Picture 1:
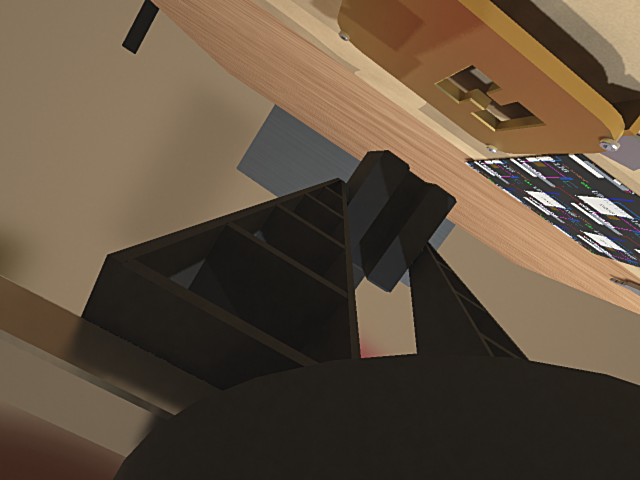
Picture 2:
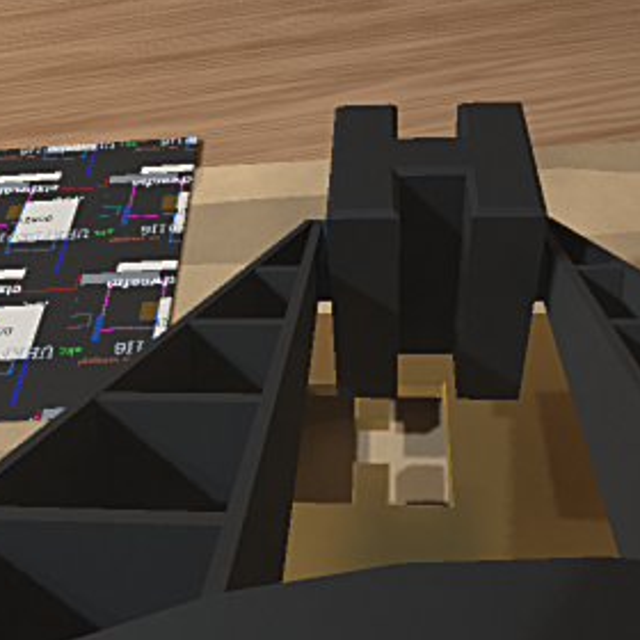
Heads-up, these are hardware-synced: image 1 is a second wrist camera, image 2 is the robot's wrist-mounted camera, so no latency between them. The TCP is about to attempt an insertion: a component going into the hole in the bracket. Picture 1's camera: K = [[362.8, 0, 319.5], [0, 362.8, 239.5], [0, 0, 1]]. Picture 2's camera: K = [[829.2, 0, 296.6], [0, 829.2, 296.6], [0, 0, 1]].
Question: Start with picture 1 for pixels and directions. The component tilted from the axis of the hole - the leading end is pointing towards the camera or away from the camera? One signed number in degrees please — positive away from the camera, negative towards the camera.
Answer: 0

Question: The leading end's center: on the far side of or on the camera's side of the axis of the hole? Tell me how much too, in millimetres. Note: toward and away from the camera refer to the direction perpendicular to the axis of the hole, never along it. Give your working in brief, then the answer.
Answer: Picture 1: leading end at [409, 172], hole at [484, 102]
Picture 2: leading end at [423, 338], hole at [371, 438]
Let g be the gap along the axis, d the offset away from picture 1's camera, and s the offset to the right in picture 1
s ≈ -8.1 mm
In picture 1 it looks 32.3 mm out along the axis: 0.94 g + 0.35 d + 0.01 s = 32.3
In picture 2 it looks 18.3 mm out along the axis: 0.61 g + 0.76 d - 0.21 s = 18.3
Solving: g = 37.5 mm, d = -8.3 mm
Answer: camera's side, 8.3 mm

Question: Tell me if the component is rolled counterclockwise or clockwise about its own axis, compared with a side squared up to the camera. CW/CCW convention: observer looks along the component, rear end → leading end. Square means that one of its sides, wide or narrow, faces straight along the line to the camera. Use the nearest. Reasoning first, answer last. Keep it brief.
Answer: Across its leading end, its midline runs from [378, 150] to [439, 193]
Square to the camera, that would run from [377, 151] to [442, 193]
So it's rolled about 16° clockwise
Answer: clockwise
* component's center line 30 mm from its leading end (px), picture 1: [364, 237]
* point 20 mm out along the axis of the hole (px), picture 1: [452, 147]
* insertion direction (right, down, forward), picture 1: [0.55, -0.82, -0.16]
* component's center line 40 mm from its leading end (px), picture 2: [431, 156]
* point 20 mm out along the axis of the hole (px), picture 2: [370, 378]
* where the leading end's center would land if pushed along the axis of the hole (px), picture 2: [418, 460]
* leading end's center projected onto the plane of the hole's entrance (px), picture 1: [471, 83]
